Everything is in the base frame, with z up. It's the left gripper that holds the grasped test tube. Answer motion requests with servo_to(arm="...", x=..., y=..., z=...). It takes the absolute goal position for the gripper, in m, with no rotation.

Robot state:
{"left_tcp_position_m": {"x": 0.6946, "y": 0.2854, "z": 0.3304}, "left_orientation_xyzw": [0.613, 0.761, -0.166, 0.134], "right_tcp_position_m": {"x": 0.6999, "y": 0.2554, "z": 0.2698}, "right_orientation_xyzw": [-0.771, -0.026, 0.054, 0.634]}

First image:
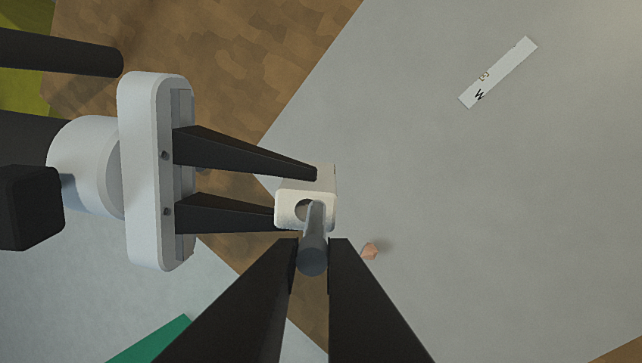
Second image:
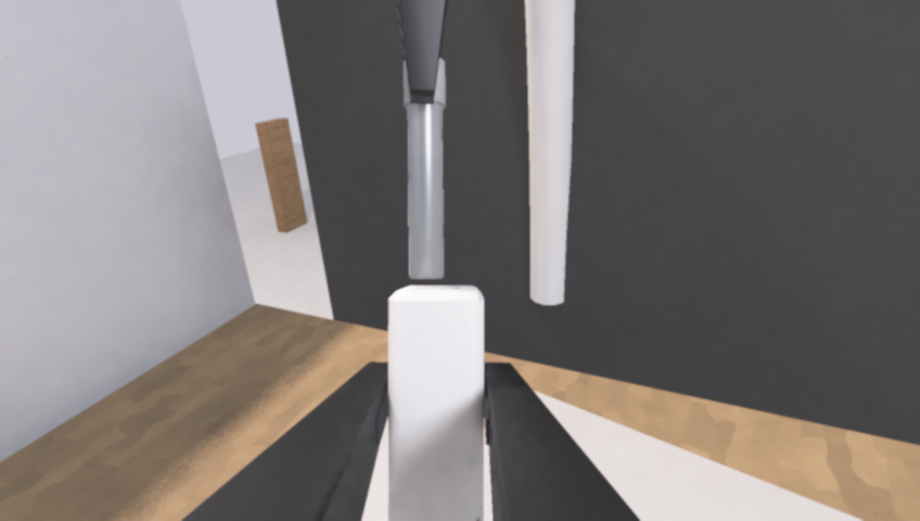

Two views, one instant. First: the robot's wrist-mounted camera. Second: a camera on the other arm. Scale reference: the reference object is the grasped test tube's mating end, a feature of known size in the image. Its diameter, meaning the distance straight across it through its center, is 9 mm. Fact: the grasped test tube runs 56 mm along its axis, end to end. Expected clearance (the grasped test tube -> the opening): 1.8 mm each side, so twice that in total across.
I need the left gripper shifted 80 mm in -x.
servo_to(arm="left", x=0.6146, y=0.2854, z=0.3304)
